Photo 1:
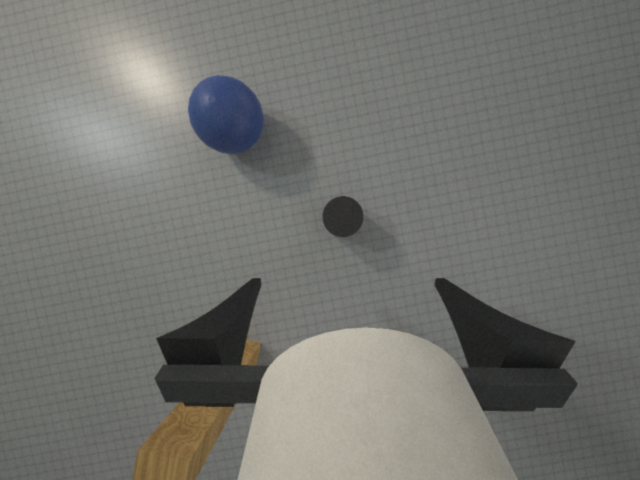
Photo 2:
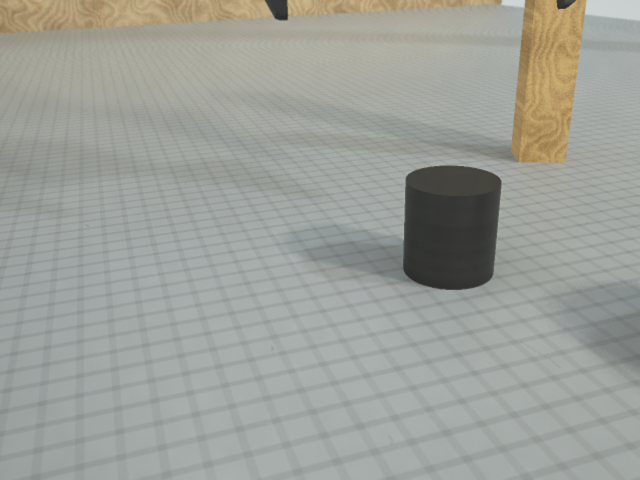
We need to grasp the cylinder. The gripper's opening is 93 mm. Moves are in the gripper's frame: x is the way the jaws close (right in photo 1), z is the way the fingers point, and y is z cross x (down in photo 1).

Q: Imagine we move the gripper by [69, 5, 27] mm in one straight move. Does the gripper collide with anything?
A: No

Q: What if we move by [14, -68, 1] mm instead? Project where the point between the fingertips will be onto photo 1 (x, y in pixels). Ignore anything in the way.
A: [385, 145]

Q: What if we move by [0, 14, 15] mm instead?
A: [344, 285]

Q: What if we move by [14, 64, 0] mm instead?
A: [366, 362]

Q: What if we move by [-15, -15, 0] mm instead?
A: [318, 256]
